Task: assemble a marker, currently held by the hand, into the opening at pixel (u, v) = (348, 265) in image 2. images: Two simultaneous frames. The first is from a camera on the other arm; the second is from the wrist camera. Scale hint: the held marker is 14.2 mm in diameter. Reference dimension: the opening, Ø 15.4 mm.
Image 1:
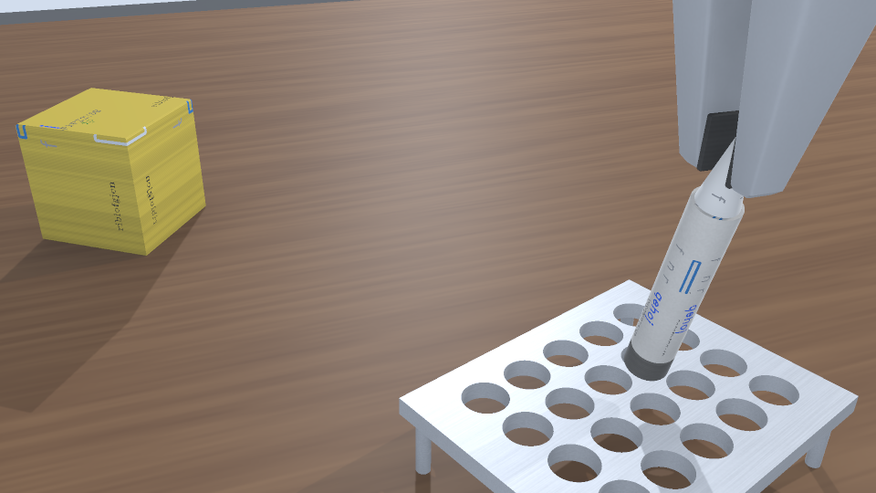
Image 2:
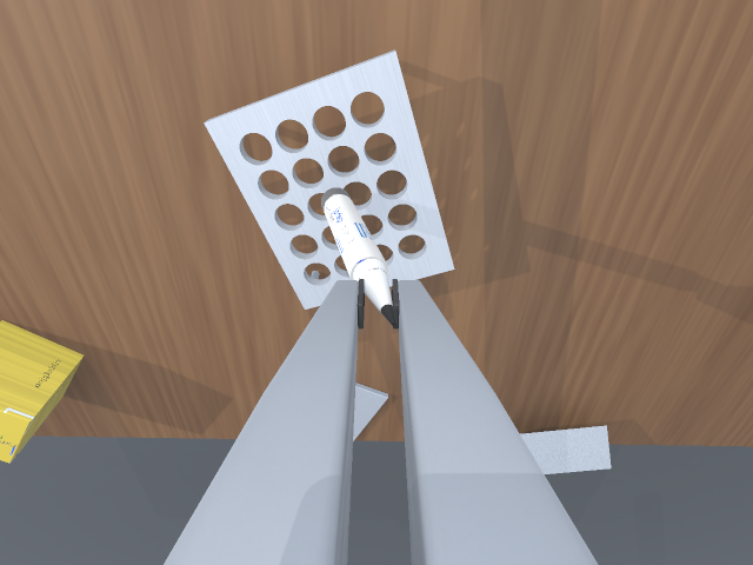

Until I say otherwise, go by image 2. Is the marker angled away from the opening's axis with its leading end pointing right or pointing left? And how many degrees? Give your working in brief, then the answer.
Leading end at [335, 200]
50 mm back along its center line: [358, 250]
If it were straight, that would be at [324, 252]
The difference has a component of 33.3 px right
At about 2.58 px/mm, that's 33.3 / 2.58 = 12.9 mm
Its rear end leans asin(12.9 / 50) = 15° that way, so its leading end points left
Answer: left, 15°

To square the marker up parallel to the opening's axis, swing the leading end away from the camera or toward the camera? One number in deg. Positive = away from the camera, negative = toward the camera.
-3

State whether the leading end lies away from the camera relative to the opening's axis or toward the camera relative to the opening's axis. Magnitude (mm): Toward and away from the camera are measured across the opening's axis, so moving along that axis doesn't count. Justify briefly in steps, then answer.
Image 2: leading end at [335, 200], opening at [348, 265]
Image 1: leading end at [645, 364], opening at [527, 428]
Let g be the gap along the axis, d the offset away from image 2's camera, and s the offset to the right in image 2
s ≈ -11.3 mm
In image 2 it looks -30.7 mm out along the axis: 0.53 g + 0.85 d + 0.04 s = -30.7
In image 1 it looks 23.6 mm out along the axis: 0.76 g - 0.23 d - 0.61 s = 23.6
Solving: g = 9.4 mm, d = -41.5 mm
Answer: toward, 41.5 mm
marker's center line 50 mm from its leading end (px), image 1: [696, 250]
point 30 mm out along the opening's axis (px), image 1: [534, 347]
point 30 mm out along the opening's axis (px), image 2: [344, 297]
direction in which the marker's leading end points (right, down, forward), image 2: [-0.26, -0.54, 0.80]
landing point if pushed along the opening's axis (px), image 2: [336, 193]
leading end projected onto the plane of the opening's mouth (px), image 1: [641, 388]

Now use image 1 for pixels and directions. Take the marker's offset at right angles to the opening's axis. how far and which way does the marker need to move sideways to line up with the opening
32.7 mm left

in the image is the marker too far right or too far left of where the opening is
too far right
